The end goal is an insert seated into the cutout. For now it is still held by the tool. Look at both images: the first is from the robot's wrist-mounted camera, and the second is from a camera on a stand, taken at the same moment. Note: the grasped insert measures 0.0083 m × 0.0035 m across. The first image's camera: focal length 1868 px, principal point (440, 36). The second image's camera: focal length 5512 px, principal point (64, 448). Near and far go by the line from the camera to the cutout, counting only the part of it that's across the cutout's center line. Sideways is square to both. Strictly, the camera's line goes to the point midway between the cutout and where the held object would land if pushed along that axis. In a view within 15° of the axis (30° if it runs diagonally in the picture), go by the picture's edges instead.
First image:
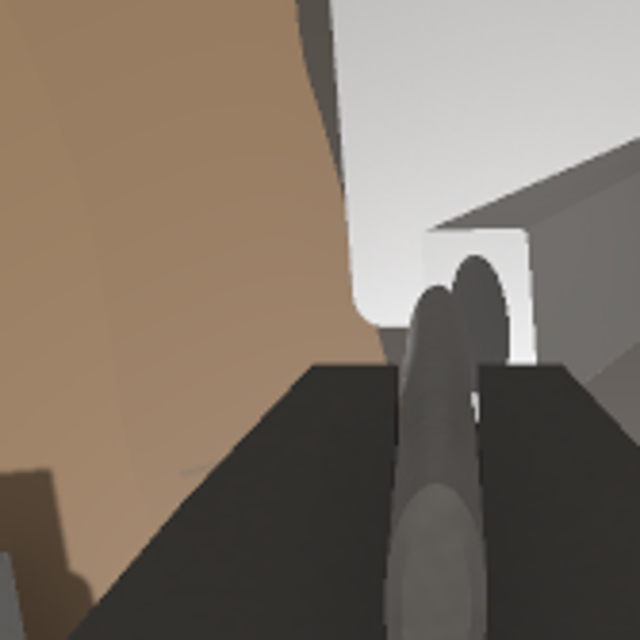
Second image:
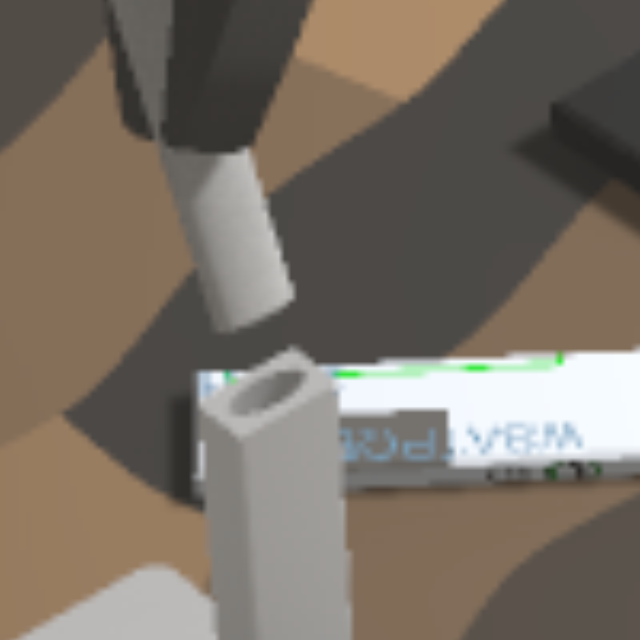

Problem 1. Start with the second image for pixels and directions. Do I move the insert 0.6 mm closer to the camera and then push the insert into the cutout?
Not yet. Tilt the insert's back end 12.3° right and 18.2° closer to the camera, pivoting on its tip. Turn it 4.2° counterclockwise, as seen from its back end. Then make that move, and guide it straight in.
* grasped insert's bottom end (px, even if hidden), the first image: (438, 358)
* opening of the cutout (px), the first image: (479, 326)
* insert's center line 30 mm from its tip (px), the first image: (436, 532)
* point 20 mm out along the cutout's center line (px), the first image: (335, 412)
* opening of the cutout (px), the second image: (266, 392)
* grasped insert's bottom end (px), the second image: (256, 318)
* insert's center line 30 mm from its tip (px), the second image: (161, 16)
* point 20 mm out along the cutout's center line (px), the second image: (254, 223)
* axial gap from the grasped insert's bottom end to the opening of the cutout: 8.5 mm
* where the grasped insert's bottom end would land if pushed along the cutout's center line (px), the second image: (261, 388)
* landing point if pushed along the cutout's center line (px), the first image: (491, 325)

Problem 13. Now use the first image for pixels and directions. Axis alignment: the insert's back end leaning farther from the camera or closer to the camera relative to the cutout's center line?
closer

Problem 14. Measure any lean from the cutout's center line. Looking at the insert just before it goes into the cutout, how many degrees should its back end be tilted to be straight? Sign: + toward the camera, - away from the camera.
-19.1°

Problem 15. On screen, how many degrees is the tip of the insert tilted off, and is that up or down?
10.8°, up
